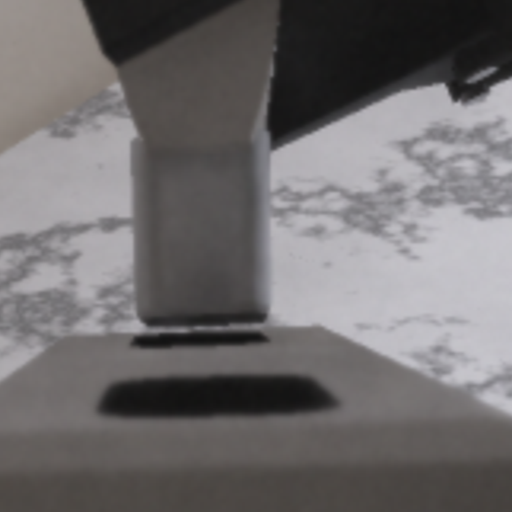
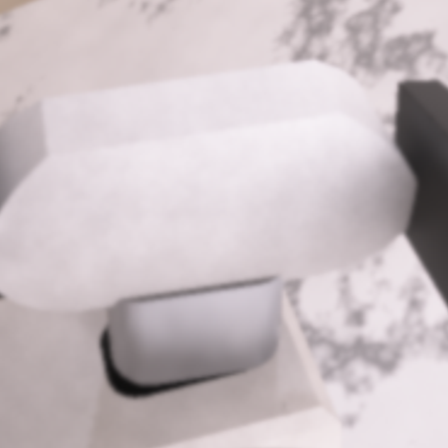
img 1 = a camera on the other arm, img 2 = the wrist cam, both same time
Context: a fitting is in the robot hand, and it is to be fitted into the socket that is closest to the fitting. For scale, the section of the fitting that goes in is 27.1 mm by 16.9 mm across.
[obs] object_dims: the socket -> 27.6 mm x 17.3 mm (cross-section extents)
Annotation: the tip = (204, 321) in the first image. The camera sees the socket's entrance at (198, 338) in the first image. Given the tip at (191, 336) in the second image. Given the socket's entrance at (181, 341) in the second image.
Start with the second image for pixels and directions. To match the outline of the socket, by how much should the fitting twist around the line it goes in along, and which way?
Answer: Anticlockwise, 2.7°.
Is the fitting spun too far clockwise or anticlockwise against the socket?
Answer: clockwise
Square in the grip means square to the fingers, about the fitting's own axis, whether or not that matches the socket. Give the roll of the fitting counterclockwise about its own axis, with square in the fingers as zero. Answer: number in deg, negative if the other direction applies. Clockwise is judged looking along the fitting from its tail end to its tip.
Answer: 9.0
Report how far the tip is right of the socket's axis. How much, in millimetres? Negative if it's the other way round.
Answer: 1.9
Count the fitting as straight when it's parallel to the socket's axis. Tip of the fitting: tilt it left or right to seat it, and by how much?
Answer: Right by 6.7°
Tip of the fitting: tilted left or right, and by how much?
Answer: Left by 6.7°
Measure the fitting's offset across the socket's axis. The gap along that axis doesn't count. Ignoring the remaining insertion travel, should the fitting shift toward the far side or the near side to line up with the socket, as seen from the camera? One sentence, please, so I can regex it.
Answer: It should shift toward the far side.
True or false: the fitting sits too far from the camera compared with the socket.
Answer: False
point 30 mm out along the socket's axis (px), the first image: (193, 93)
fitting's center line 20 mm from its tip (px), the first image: (201, 163)
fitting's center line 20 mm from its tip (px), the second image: (189, 256)
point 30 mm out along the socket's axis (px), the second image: (153, 224)
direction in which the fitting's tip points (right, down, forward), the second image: [0.10, 0.74, 0.67]
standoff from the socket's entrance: 2.1 mm
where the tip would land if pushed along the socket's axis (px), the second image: (193, 343)
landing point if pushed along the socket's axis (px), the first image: (204, 337)
